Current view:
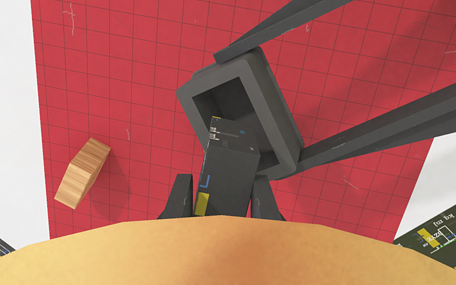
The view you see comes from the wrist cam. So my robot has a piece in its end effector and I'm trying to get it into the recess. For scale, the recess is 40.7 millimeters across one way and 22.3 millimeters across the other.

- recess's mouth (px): (235, 130)
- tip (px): (223, 160)
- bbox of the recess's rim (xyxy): [191, 76, 280, 181]
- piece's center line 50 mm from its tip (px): (222, 201)
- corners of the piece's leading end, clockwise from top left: (212, 116), (251, 124), (233, 203), (195, 195)
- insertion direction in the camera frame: [0.21, -0.32, 0.92]
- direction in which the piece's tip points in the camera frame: [0.00, -0.22, 0.98]
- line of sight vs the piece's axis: 15°
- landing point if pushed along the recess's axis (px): (228, 152)
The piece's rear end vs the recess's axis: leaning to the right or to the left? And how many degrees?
right, 12°
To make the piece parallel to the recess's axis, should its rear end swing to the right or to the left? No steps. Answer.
left
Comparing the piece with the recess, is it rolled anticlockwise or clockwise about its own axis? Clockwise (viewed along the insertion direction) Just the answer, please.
clockwise
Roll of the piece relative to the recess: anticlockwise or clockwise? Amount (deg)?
clockwise, 38°
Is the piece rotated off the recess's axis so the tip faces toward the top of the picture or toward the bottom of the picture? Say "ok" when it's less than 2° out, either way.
down
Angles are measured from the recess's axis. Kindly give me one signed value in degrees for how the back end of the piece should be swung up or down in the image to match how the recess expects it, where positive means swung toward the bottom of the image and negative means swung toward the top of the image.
+7°
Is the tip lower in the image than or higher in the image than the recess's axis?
lower
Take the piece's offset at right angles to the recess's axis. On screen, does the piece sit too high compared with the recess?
No
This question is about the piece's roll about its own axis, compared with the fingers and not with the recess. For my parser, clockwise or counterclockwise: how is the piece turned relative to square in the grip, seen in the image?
clockwise
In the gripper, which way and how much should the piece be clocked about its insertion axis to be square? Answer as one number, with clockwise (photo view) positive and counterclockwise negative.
-11°
